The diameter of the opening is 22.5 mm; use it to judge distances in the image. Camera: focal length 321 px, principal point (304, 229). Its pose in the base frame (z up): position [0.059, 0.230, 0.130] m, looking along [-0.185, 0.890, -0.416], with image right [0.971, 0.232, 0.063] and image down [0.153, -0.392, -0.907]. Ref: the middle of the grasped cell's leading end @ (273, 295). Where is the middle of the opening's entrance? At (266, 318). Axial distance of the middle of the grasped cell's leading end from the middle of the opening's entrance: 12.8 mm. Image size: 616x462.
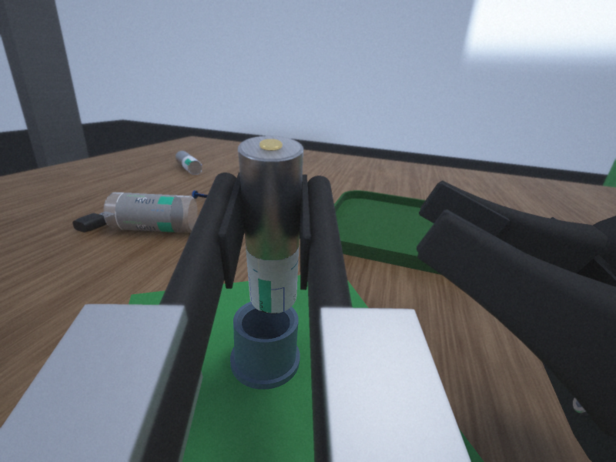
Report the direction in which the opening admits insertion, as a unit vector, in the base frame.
[0.00, 0.00, -1.00]

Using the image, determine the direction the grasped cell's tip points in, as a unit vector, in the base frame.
[-0.03, 0.20, -0.98]

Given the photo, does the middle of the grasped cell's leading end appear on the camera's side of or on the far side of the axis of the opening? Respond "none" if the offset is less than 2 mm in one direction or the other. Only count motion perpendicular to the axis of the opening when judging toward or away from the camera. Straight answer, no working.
none

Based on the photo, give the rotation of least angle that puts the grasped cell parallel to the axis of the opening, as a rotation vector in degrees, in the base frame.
[-12, -2, 0]

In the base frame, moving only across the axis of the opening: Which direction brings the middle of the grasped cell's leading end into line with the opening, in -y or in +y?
-y

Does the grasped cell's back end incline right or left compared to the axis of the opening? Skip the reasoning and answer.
Left

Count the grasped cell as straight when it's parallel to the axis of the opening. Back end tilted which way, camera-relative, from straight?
Toward the camera.
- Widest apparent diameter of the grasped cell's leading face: 47 px
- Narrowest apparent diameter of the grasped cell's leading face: 35 px
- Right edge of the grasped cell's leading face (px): (296, 295)
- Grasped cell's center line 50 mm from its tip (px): (271, 200)
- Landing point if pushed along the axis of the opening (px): (272, 318)
